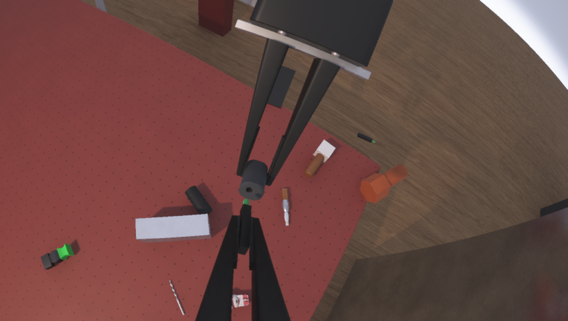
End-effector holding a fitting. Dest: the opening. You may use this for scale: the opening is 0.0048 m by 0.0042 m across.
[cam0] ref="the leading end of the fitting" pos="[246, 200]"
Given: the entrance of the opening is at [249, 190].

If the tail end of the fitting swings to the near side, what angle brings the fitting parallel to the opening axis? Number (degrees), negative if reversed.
1

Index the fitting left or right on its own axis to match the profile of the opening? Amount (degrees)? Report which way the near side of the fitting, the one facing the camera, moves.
Hard to tell from this view: probably between 46 deg left and 3 deg right. A closer look or another angle would help.

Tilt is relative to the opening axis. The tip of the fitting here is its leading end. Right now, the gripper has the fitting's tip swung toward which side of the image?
Left

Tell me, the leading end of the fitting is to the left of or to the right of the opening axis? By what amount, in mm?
0 mm
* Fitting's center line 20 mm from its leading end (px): [244, 223]
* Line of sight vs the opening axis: 40 deg
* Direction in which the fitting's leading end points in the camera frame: [-0.05, -0.57, 0.82]
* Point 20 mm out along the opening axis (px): [244, 210]
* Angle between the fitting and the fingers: 11 deg
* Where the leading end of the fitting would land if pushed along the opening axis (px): [248, 190]
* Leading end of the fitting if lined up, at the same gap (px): [246, 200]
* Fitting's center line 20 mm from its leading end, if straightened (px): [241, 222]
